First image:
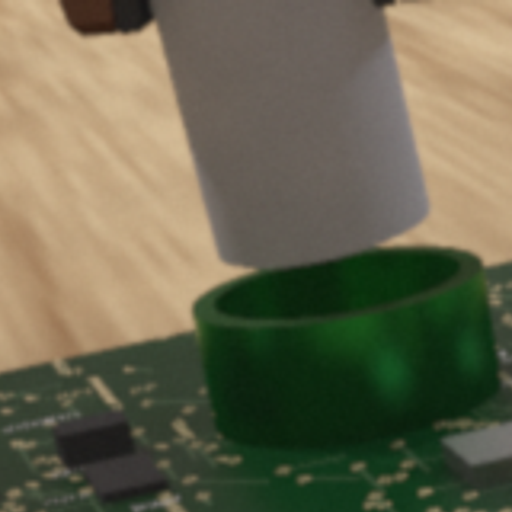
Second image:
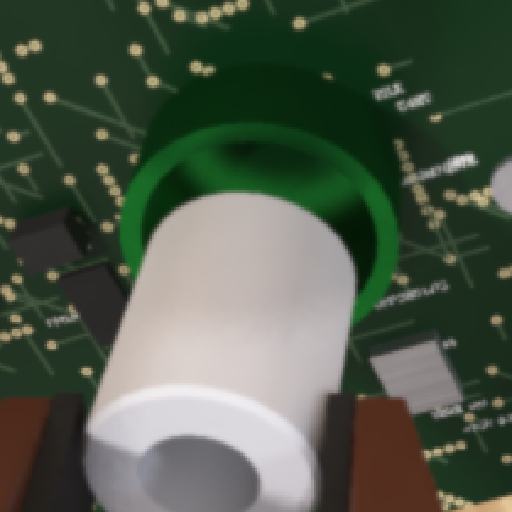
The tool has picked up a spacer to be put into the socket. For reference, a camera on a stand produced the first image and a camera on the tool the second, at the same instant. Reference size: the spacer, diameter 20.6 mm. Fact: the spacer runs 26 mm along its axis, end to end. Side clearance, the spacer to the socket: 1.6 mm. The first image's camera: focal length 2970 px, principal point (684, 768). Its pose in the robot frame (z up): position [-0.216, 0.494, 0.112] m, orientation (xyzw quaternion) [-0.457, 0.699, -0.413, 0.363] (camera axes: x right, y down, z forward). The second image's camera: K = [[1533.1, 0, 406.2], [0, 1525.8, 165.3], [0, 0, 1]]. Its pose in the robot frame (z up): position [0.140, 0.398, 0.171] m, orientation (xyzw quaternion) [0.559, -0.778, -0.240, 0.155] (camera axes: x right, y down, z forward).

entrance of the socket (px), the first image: (337, 284)
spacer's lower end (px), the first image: (324, 230)
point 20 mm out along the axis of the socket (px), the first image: (299, 73)
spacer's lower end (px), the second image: (250, 276)
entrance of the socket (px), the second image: (259, 241)
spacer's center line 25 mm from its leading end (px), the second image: (202, 467)
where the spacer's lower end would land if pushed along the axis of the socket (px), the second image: (256, 244)
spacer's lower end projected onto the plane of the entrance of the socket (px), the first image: (334, 285)
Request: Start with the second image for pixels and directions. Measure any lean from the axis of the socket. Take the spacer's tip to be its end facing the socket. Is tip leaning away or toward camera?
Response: toward
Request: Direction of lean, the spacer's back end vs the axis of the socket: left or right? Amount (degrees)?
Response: left, 3°
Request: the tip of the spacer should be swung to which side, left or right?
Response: left
